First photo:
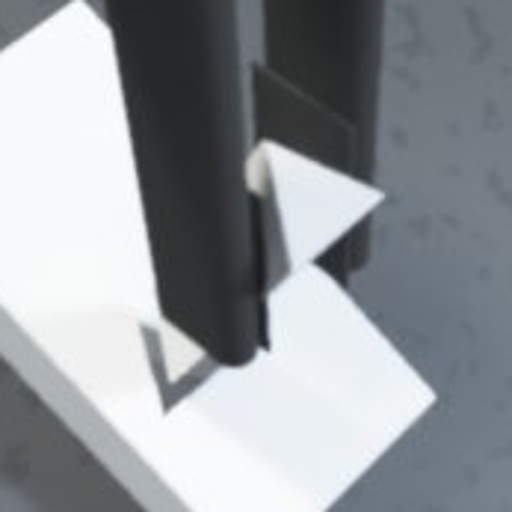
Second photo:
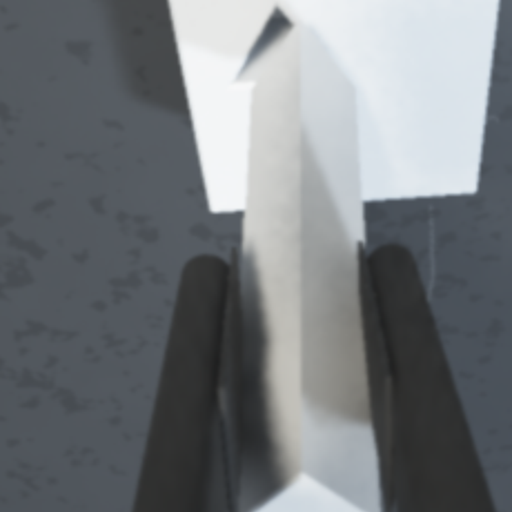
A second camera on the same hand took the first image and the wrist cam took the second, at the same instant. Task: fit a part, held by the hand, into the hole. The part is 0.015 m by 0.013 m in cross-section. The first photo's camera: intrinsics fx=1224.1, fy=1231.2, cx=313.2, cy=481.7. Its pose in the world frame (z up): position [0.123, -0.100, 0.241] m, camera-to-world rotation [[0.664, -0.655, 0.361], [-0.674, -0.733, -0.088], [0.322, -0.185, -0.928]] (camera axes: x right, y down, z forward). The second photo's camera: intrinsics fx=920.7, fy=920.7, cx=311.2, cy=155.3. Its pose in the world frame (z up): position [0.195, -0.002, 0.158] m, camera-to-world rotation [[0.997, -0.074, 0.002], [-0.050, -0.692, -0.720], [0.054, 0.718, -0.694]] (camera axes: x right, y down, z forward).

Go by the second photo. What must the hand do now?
Swing the part's rear end 2.6° right and 2.9° to the near side, pivoting on its tip. Shift the part 2.8 mm left and 2.8 mm to the far side. Then push it straight in.
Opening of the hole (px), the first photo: (179, 365)
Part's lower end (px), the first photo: (187, 332)
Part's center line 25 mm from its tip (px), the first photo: (228, 290)
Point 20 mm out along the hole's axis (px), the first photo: (209, 327)
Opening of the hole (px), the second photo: (282, 59)
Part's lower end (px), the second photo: (302, 64)
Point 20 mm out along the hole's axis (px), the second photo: (286, 158)
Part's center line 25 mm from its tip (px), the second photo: (302, 206)
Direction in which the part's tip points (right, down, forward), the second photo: [-0.01, -0.75, 0.66]
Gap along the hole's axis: 4.8 mm
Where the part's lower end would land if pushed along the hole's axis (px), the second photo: (300, 42)
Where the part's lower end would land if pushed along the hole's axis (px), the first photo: (180, 341)
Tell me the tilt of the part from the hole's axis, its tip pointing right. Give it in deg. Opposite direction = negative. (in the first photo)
-0.1
